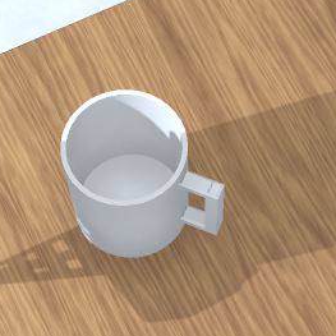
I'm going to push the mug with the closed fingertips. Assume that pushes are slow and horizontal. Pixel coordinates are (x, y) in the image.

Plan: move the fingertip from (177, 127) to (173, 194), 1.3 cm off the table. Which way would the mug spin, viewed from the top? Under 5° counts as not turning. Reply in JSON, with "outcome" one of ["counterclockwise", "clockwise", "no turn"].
{"outcome": "clockwise"}
